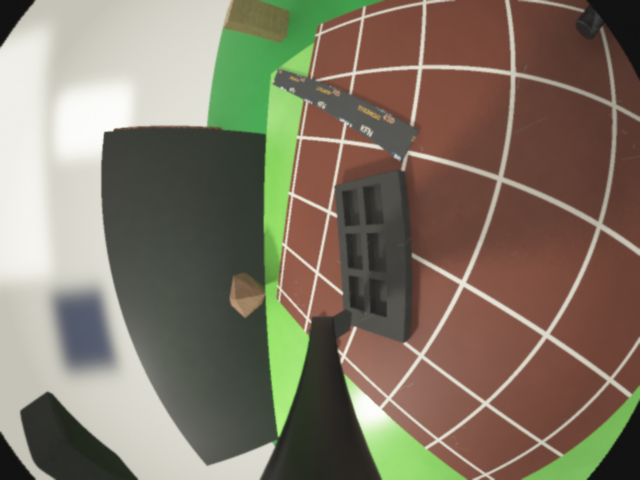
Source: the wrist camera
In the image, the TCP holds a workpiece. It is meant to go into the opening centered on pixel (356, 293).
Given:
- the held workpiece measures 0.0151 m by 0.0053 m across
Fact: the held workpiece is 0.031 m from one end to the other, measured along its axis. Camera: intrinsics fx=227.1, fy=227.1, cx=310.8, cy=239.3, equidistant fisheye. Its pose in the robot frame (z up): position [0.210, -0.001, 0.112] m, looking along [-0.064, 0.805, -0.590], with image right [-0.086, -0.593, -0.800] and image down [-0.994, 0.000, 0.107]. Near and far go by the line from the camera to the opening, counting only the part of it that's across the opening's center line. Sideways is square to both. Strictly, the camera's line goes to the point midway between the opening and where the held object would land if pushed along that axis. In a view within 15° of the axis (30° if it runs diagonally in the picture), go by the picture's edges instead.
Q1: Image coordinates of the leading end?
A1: (348, 319)
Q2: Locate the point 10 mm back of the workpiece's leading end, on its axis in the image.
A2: (337, 326)
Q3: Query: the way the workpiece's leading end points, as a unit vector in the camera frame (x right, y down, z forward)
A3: [0.78, -0.23, 0.58]
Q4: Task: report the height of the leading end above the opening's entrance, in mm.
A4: 8.6
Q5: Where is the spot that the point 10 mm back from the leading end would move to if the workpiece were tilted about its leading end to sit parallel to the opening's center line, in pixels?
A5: (337, 324)
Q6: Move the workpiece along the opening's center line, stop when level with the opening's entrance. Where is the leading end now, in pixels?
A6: (357, 315)
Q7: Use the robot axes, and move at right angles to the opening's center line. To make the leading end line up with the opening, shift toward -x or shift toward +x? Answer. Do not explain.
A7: +x
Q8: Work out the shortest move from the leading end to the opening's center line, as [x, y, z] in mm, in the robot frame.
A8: [15.7, 0.2, 0.0]
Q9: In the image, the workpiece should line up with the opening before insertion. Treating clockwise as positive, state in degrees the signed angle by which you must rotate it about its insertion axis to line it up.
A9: -14.9°
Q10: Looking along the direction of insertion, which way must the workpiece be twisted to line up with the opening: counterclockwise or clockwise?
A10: counterclockwise
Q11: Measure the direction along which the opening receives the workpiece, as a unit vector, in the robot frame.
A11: [0.00, 0.00, -1.00]
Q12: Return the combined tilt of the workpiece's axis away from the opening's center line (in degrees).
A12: 7.3
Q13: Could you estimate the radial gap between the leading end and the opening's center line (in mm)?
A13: 15.7
